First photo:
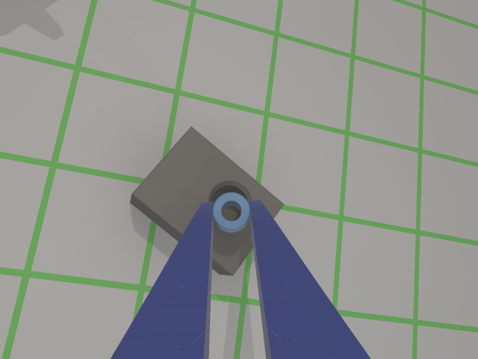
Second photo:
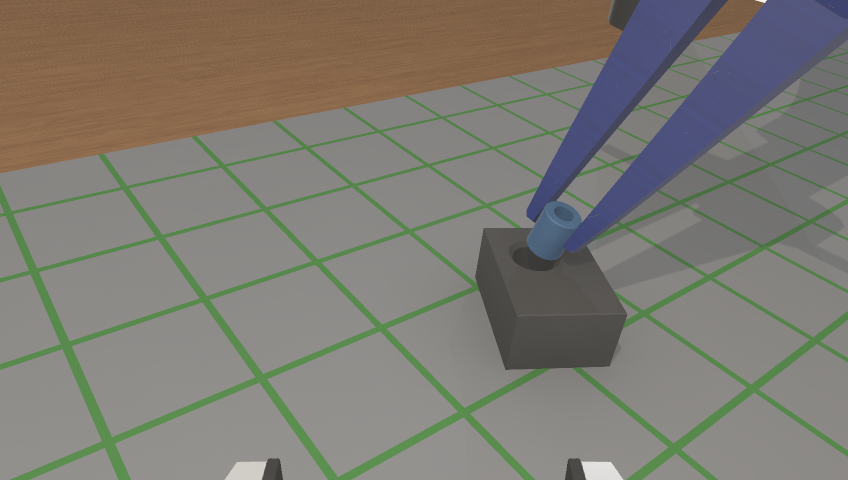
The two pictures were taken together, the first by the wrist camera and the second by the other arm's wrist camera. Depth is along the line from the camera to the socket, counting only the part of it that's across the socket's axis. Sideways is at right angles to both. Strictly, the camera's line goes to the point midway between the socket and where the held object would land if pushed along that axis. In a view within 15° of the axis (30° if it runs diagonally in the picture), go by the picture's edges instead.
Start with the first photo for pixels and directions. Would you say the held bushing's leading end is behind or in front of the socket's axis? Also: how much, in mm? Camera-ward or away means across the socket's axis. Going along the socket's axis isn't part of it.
2.5 mm in front
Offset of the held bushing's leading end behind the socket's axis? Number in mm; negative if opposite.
-2.5
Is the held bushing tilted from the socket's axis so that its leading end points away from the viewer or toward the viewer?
Away
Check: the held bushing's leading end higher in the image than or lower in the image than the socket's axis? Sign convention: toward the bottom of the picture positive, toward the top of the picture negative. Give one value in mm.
4.4
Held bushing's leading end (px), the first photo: [231, 215]
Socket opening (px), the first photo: [230, 203]
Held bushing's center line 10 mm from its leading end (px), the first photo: [231, 212]
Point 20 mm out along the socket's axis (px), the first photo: [245, 195]
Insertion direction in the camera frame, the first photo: [-0.27, 0.20, 0.94]
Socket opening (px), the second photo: [534, 255]
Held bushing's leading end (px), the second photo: [544, 246]
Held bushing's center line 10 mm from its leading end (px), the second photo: [556, 226]
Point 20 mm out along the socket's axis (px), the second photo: [545, 206]
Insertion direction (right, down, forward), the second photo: [-0.09, 0.83, 0.55]
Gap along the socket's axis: 1.9 mm
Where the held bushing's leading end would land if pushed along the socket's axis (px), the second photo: [543, 250]
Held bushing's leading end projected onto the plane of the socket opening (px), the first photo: [230, 215]
